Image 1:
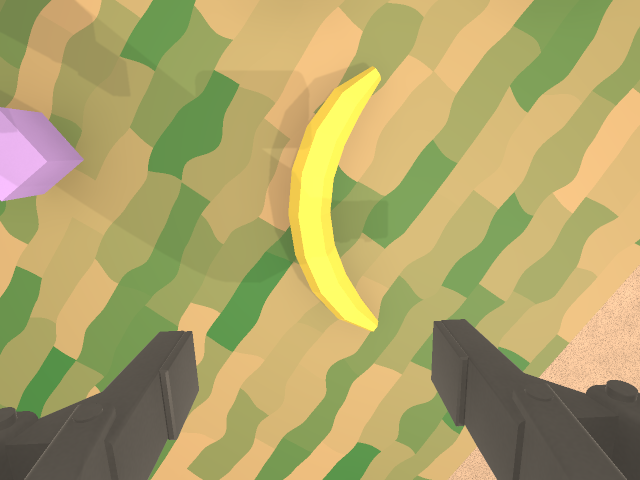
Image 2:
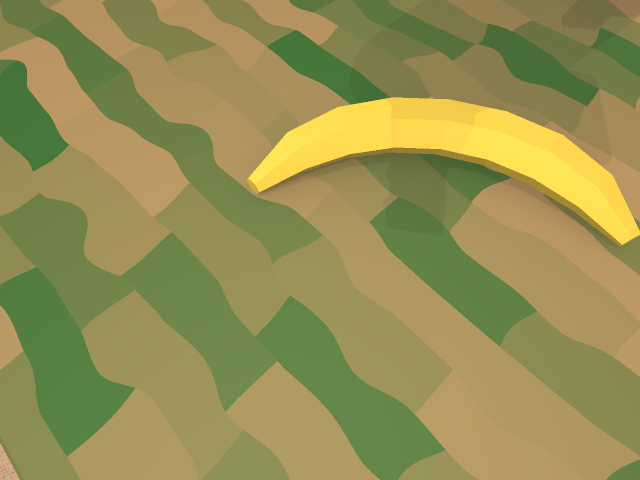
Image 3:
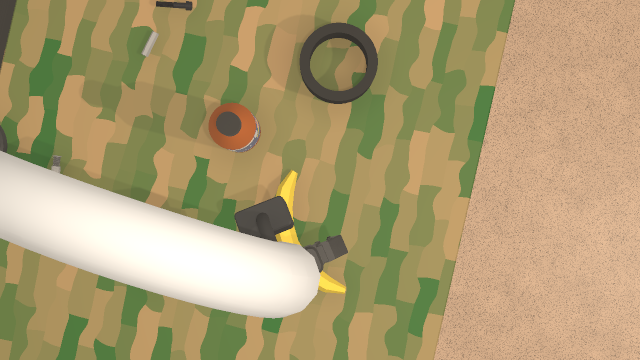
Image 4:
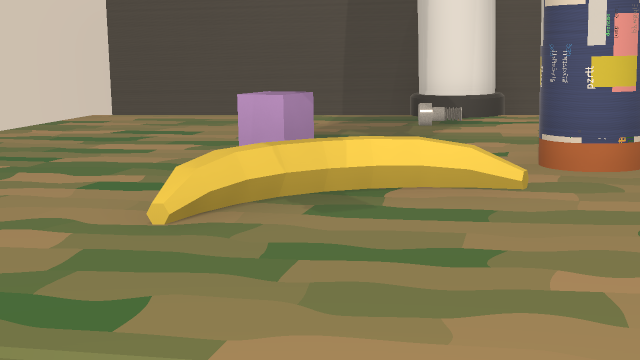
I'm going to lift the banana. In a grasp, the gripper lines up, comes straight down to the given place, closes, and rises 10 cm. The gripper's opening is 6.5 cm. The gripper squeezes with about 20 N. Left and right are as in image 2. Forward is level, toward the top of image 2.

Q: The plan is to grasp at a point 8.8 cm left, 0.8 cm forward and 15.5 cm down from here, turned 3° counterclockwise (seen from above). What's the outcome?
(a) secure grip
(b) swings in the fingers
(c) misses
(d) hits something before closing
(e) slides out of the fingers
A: c
